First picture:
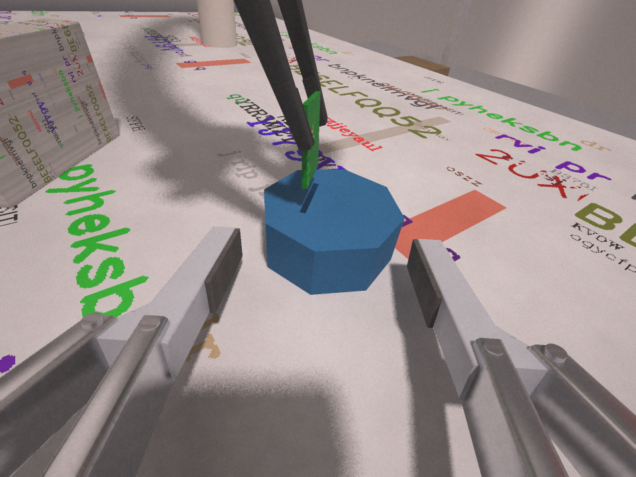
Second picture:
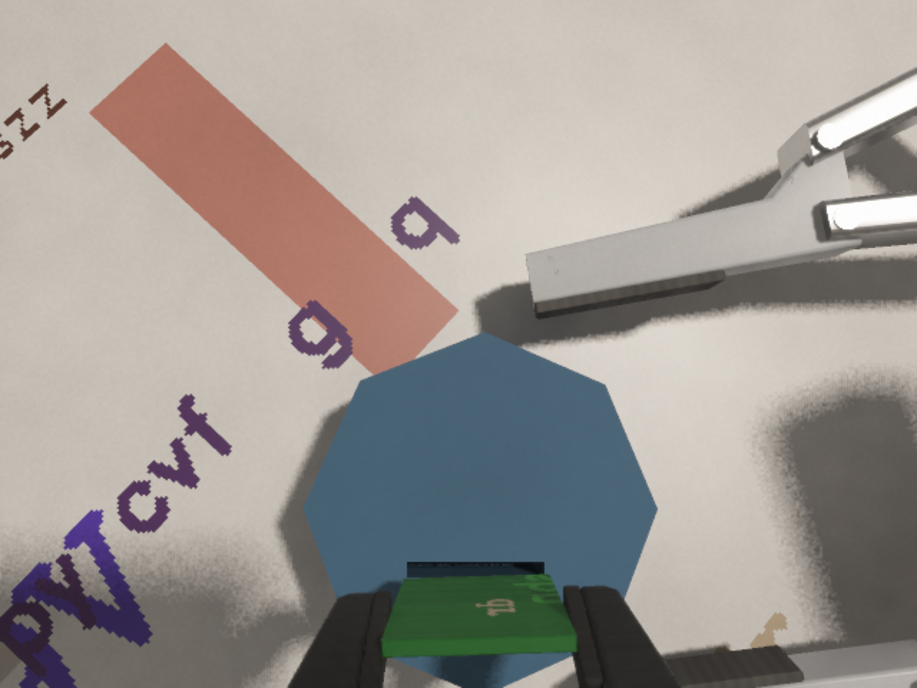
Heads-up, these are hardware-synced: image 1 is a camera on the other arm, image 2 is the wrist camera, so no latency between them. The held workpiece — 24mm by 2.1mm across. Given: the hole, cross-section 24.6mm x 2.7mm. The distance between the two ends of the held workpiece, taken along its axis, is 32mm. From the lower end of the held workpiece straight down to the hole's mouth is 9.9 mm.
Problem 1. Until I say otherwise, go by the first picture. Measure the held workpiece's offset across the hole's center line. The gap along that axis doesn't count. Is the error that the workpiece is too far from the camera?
Yes
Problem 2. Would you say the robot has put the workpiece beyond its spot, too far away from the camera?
Yes
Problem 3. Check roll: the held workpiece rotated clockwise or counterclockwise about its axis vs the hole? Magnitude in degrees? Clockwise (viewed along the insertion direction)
2.6 degrees counterclockwise
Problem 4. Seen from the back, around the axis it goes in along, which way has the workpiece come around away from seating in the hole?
Counterclockwise
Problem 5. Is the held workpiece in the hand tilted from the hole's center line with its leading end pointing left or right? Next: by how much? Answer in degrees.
2.8 degrees right
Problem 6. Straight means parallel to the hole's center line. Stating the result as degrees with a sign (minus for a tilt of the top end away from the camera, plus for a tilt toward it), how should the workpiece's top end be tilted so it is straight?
+6.1°
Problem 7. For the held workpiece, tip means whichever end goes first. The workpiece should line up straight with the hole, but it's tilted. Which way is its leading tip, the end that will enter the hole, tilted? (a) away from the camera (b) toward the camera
b
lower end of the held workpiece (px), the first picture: [310, 176]
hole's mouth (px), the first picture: [309, 197]
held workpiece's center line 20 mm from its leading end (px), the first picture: [311, 129]
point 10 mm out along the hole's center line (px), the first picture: [311, 177]
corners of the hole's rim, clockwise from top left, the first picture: [313, 182], [319, 184], [305, 213], [299, 212]
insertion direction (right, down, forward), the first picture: [-0.08, 0.74, 0.66]
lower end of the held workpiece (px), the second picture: [476, 582]
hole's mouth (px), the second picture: [476, 569]
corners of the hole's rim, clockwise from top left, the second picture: [407, 562], [544, 561], [544, 577], [406, 577]
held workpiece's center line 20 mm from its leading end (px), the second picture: [478, 618]
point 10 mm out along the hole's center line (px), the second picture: [482, 579]
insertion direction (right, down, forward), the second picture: [-0.08, 0.14, 0.99]
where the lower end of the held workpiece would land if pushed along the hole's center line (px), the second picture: [471, 572]
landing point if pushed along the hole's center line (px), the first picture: [309, 195]
